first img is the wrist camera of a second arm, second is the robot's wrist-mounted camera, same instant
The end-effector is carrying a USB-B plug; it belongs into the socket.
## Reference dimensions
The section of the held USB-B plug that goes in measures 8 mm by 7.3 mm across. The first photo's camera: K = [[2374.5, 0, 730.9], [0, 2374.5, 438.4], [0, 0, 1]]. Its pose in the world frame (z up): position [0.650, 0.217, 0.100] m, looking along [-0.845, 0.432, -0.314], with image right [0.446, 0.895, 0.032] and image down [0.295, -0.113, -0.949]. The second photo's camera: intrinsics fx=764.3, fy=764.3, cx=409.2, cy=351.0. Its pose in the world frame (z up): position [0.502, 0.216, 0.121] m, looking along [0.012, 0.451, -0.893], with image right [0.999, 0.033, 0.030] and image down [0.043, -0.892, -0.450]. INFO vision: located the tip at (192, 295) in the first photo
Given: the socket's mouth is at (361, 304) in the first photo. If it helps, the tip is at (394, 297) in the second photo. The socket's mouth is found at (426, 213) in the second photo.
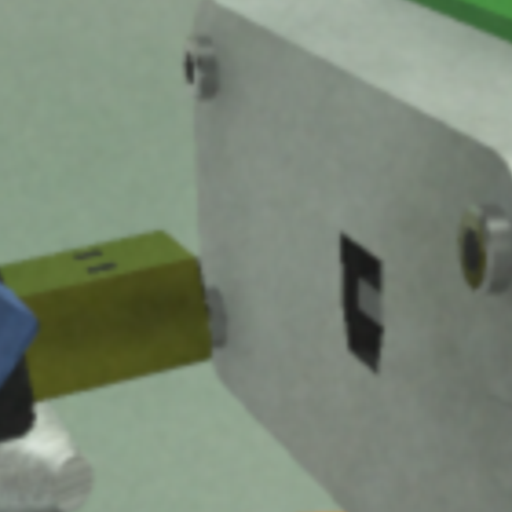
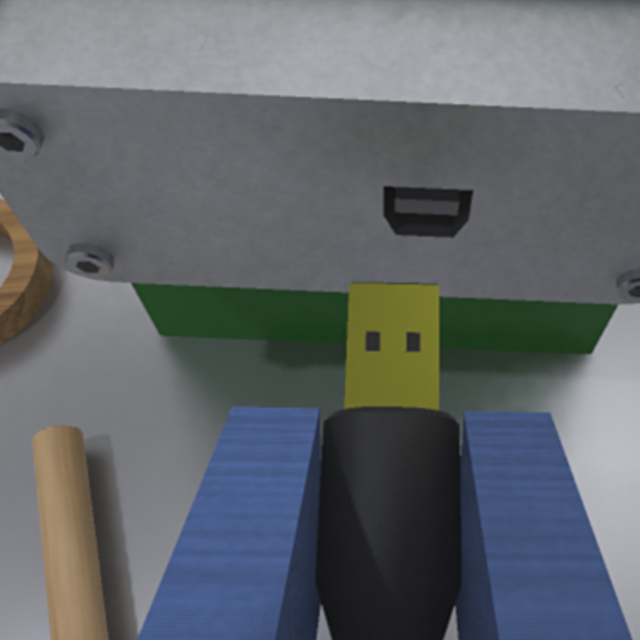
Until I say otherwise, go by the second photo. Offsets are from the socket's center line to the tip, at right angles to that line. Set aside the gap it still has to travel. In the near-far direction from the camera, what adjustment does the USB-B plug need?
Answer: Move it farther from the camera.

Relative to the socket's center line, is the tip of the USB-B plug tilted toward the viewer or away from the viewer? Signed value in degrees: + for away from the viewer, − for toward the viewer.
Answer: -8.1

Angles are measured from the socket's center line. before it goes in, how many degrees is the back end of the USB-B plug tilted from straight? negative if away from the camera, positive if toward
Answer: -8.1°

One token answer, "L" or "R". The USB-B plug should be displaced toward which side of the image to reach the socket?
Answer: R

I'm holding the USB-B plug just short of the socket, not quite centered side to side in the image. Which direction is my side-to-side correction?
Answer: Rightward.

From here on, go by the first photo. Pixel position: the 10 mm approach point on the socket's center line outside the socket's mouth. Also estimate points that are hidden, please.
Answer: (211, 318)

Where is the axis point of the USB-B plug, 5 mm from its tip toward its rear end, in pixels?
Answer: (116, 313)

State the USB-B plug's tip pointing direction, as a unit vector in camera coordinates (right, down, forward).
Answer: [0.88, -0.25, 0.41]

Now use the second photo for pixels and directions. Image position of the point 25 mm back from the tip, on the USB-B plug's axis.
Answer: (388, 574)

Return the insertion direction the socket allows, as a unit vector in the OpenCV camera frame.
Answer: [0.03, -0.89, 0.45]

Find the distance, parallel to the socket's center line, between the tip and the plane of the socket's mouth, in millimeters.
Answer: 11 mm

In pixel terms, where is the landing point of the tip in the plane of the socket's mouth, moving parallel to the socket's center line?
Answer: (398, 206)

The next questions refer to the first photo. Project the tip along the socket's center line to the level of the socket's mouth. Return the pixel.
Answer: (348, 281)

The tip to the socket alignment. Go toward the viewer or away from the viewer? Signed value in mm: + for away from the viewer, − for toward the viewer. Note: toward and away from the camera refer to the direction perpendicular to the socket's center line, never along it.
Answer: -3

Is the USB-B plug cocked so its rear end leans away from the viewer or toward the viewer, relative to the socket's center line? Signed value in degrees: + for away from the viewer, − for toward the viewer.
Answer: 0.7
